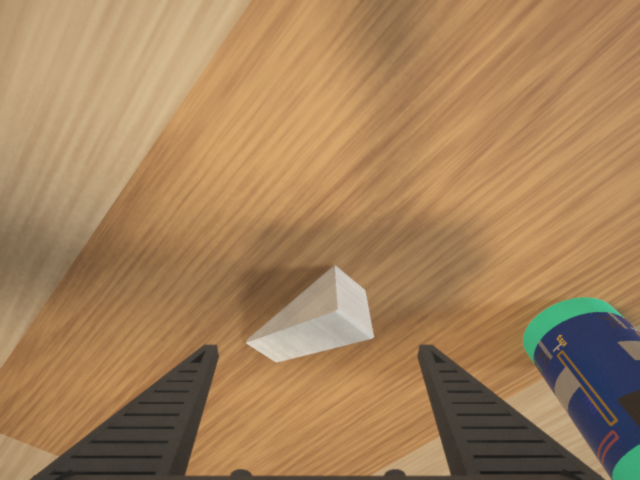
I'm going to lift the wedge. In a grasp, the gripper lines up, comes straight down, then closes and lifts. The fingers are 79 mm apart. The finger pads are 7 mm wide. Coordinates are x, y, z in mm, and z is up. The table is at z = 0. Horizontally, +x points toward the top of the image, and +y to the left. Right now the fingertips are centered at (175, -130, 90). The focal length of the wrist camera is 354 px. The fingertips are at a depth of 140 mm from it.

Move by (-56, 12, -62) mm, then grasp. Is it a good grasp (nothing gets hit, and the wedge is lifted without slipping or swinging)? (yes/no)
no
